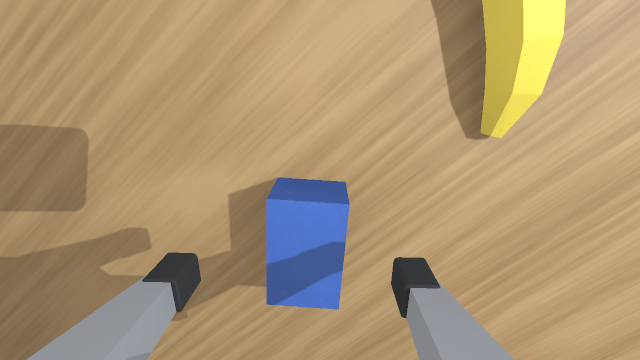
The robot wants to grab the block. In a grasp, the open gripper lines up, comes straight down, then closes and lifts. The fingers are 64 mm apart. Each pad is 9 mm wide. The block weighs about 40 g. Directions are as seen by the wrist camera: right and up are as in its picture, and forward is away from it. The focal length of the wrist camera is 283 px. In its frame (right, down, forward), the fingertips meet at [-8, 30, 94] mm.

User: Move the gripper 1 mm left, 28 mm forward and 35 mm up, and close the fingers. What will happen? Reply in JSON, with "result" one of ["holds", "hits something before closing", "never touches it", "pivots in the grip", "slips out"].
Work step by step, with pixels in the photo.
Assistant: Open fingertips: [224, 166] and [371, 168]
Their height above the table: 11 mm
Way in: clear.
Between the pads: nothing. They close 4 mm to the side of it.
Answer: {"result": "never touches it"}

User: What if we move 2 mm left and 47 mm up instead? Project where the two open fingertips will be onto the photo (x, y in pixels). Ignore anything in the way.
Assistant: [194, 126] and [386, 128]
